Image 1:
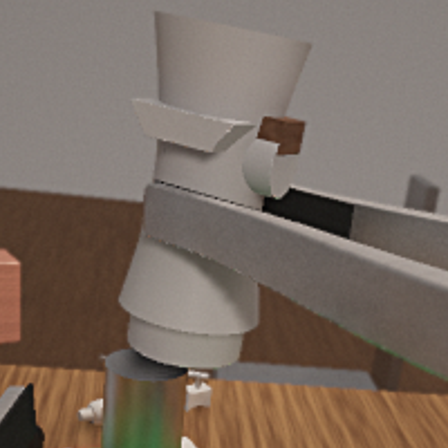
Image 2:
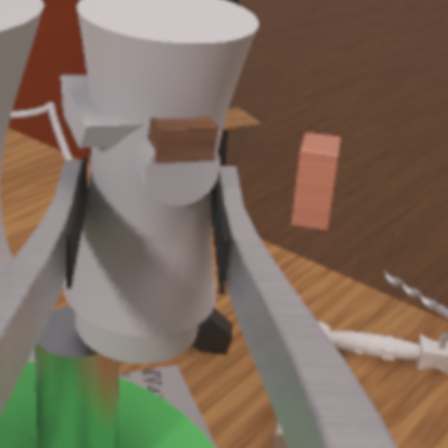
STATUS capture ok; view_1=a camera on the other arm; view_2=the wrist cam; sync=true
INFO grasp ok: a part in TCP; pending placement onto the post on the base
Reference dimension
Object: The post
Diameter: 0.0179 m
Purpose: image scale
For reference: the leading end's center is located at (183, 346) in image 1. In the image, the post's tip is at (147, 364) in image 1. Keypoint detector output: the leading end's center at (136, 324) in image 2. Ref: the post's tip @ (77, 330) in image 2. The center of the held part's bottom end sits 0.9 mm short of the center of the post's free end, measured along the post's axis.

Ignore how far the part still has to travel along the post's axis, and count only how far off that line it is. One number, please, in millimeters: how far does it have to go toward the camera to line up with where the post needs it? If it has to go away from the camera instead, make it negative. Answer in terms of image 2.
+1 mm

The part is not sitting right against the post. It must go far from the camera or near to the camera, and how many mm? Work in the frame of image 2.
Near to the camera, by 1 mm.

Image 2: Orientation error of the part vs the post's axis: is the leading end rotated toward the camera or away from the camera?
away

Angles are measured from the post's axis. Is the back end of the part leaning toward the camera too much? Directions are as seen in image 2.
Yes

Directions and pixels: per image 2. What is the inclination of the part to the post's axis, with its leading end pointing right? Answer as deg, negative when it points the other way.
-3

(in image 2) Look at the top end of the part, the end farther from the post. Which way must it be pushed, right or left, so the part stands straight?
Left
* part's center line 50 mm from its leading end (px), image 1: (220, 116)
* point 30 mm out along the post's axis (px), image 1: (157, 225)
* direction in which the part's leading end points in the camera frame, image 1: [-0.19, 0.90, 0.40]
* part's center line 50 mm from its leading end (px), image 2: (159, 102)
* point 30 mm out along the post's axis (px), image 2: (76, 201)
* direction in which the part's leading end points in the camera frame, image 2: [-0.09, 0.89, 0.45]
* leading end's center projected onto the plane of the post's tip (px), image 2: (136, 327)
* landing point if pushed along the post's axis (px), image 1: (183, 350)

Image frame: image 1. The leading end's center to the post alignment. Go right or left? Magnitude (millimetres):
left, 8 mm

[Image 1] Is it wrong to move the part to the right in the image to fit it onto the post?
Yes
